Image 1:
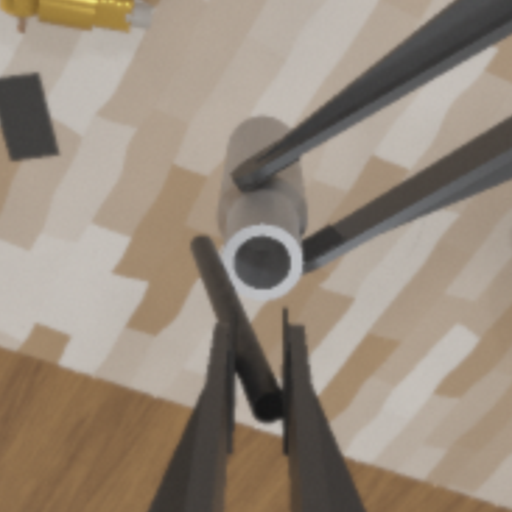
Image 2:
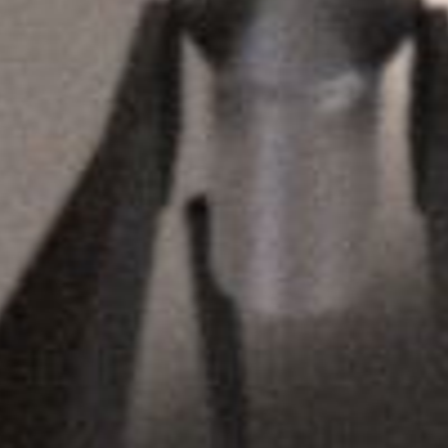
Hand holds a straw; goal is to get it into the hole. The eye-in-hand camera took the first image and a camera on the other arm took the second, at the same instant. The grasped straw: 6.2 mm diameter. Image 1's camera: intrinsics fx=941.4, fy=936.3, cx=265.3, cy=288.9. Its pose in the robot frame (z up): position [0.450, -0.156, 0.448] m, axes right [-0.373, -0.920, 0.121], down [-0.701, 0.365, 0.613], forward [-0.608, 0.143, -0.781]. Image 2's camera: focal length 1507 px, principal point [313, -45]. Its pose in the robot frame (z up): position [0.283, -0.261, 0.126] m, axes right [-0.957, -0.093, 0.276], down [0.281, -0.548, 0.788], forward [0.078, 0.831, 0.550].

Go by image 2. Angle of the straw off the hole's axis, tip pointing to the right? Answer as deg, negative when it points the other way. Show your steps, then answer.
Tip at [205, 204]
30 mm back along its center line: [225, 386]
If it were straight, that would be at [207, 360]
The difference has a component of 19.0 px to the right
At about 7.06 px/mm, that's 19.0 / 7.06 = 2.7 mm
Its back end leans asin(2.7 / 30) = 5° that way, so its tip points to the left
=> -5

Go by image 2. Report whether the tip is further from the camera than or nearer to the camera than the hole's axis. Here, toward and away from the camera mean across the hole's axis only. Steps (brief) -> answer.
Image 2: tip at [205, 204], hole at [291, 256]
Image 1: tip at [202, 246], hole at [262, 263]
Let g be the gap along the axis, d the offset away from image 2's camera, and s the offset to the right in image 2
s ≈ -11.1 mm
In image 2 it looks -6.4 mm out along the axis: 0.71 g - 0.7 d - 0.03 s = -6.4
In image 1 it looks -14.9 mm across the axis (right is positive): -0.89 d + 0.45 s = -14.9
Solving: g = 1.5 mm, d = 11.1 mm
=> further

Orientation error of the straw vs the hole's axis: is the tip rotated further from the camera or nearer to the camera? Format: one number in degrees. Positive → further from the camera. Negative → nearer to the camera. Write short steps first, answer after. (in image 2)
Tip at [205, 204]
30 mm back along its center line: [225, 386]
If it were straight, that would be at [207, 360]
The difference has a component of 28.4 px nearer to the camera
At about 5.5 px/mm, that's 28.4 / 5.5 = 5.2 mm
Its back end leans asin(5.2 / 30) = 10° that way, so its tip points further from the camera
=> 10
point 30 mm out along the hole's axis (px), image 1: [262, 309]
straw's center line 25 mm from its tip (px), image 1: [217, 282]
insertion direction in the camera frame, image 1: [0.00, -0.37, 0.93]
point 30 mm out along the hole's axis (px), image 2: [286, 415]
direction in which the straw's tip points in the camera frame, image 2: [-0.07, -0.92, -0.40]
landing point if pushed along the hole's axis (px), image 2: [205, 196]
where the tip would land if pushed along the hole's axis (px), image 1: [202, 244]

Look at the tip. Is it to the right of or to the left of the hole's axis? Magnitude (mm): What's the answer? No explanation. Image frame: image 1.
15.3 mm left

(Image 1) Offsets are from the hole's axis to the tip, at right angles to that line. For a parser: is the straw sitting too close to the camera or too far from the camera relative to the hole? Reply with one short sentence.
It is too close to the camera.

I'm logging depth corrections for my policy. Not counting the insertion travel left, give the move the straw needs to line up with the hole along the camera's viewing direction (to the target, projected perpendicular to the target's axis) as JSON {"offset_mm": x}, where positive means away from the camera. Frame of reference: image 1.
{"offset_mm": 3.5}
